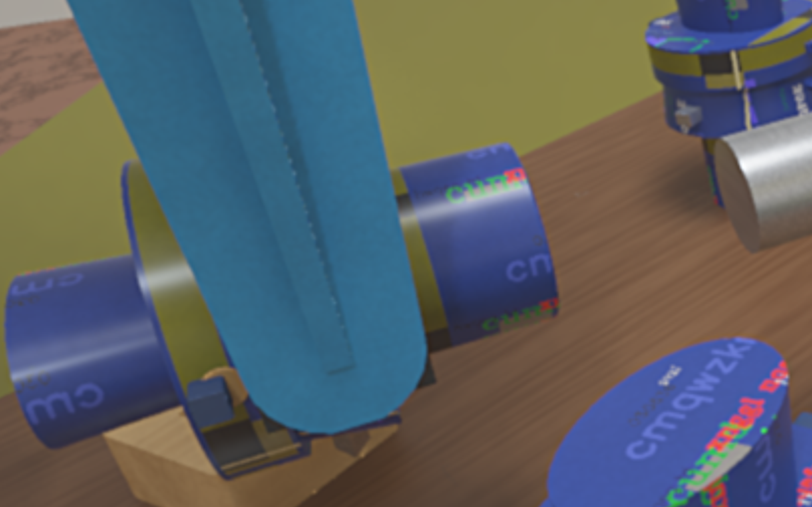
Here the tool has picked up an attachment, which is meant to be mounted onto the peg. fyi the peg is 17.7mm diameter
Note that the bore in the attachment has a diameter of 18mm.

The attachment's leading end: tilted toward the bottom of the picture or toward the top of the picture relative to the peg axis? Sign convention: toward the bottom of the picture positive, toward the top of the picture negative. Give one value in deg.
2
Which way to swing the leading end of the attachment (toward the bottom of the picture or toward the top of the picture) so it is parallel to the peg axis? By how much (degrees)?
Up, 2 degrees
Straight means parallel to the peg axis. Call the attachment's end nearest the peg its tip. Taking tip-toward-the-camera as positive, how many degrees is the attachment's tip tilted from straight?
-2 degrees
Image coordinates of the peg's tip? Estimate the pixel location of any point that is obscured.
(736,196)
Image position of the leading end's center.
(531,230)
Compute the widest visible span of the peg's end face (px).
120 px
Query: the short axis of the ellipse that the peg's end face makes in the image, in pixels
30 px
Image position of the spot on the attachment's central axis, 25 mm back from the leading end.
(341,280)
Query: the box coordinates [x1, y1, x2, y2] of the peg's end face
[714, 138, 760, 253]
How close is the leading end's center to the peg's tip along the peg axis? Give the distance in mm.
29.6 mm
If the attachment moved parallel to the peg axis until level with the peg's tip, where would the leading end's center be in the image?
(731,171)
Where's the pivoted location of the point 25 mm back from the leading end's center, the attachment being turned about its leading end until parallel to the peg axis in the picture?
(343,286)
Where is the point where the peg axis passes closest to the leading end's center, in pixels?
(539,256)
